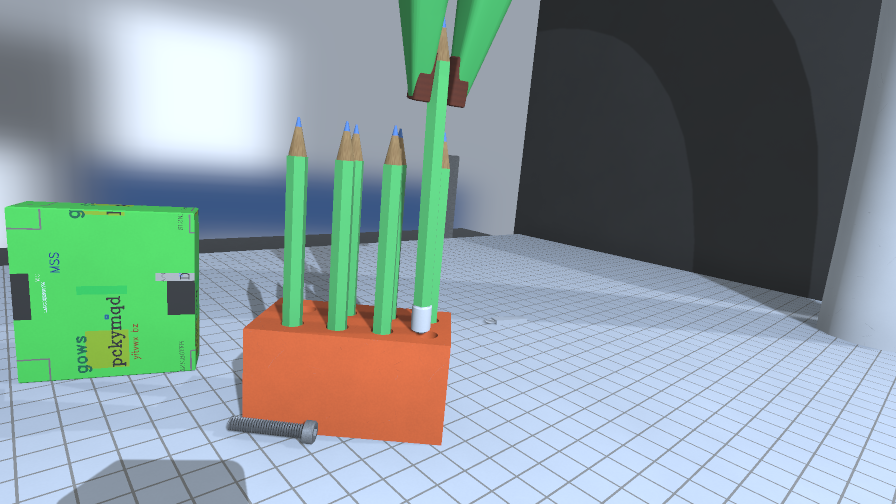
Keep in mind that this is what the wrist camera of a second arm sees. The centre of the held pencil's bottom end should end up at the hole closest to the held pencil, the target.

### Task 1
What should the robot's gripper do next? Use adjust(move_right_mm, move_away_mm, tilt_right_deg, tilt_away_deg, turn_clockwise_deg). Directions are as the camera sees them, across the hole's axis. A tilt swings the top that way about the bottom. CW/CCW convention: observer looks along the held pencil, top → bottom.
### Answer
adjust(3.0, -3.8, 0, 6, 0)
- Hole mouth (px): (426, 334)
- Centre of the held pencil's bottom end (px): (420, 329)
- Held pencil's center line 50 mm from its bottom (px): (428, 220)
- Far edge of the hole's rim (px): (427, 330)
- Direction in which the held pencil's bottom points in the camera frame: [-0.08, 0.95, 0.29]
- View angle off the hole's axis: 69 degrees
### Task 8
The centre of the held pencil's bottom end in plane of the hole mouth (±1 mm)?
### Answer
Yes
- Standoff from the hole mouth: 0.5 mm
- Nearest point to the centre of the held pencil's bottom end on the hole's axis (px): (426, 333)
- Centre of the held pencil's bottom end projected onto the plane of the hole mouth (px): (420, 330)
